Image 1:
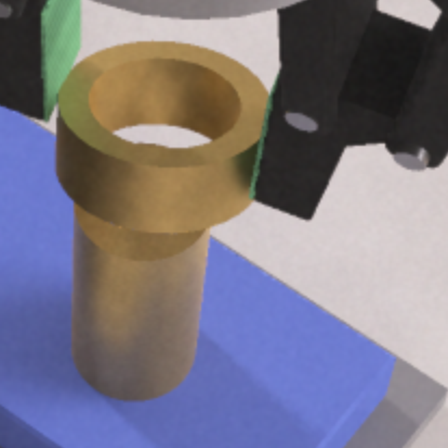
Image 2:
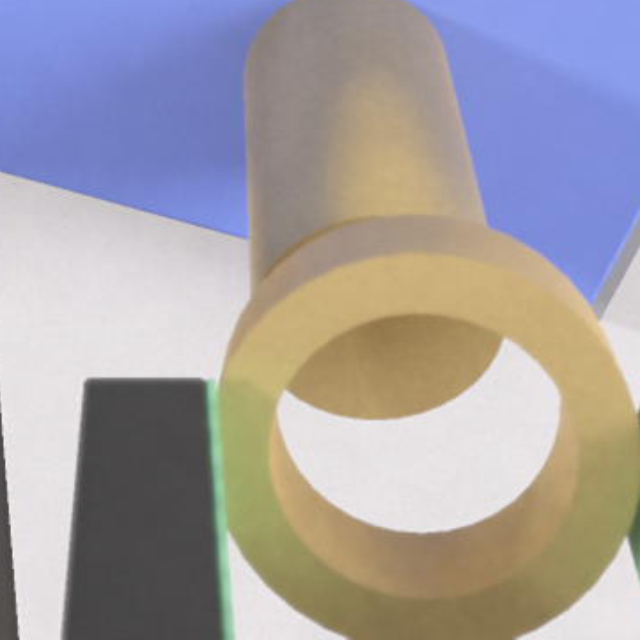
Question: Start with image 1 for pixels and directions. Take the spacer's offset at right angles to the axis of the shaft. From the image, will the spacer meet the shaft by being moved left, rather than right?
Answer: Yes
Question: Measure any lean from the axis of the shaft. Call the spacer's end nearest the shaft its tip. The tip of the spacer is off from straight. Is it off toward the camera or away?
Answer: toward
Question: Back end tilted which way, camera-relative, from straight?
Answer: Away from the camera.
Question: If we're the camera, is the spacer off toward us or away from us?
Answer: toward us
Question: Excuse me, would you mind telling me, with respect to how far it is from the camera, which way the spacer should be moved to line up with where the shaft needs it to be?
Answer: Farther from the camera
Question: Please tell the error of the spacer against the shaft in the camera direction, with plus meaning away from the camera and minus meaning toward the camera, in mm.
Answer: -1 mm
